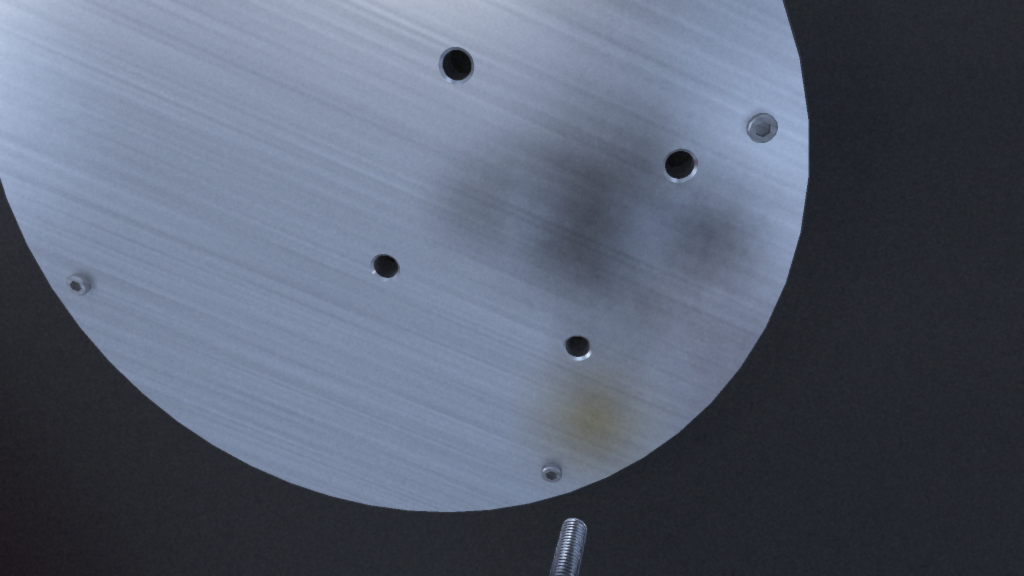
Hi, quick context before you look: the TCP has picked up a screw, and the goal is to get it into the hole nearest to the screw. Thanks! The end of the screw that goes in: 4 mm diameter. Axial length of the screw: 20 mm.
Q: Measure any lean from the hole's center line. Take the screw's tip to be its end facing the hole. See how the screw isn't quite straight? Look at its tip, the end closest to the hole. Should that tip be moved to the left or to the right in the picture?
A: Left
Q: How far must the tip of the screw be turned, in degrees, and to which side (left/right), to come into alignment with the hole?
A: 7.4 degrees, left
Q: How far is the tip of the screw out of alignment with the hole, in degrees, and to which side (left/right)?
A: 7.4 degrees, right
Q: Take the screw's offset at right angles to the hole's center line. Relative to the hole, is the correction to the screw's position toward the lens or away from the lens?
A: Toward the lens
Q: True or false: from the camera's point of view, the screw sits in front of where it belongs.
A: False
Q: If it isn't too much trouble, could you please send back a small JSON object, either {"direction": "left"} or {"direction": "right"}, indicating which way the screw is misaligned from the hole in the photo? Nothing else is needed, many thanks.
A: {"direction": "right"}
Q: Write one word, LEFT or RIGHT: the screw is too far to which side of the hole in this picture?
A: RIGHT
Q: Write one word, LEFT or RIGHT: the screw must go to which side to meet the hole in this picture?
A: LEFT
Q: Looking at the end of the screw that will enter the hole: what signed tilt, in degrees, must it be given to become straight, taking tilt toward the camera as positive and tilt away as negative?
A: 7.9°
